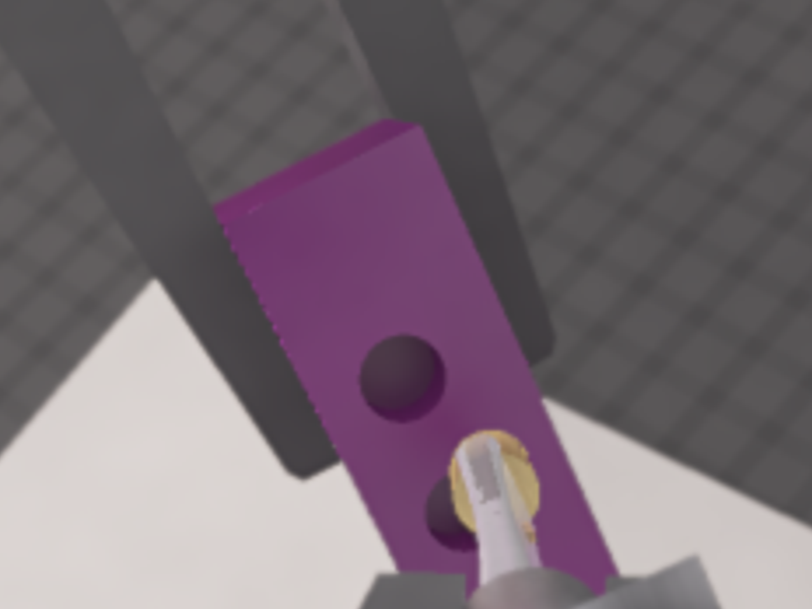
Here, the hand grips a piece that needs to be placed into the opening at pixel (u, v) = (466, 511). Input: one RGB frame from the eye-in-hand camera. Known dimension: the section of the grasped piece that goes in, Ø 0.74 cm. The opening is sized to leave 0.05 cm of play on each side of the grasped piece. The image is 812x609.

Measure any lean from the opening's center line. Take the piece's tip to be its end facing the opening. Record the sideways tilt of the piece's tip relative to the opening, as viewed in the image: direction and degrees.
Right, 8.7°
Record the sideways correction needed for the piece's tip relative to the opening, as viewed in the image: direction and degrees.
Left, 8.7°
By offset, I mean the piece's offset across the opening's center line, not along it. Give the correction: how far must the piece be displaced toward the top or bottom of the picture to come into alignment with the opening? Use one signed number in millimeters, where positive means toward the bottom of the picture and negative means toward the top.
+7 mm
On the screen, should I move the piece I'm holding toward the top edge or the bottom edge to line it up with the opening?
bottom
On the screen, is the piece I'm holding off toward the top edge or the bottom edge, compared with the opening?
top
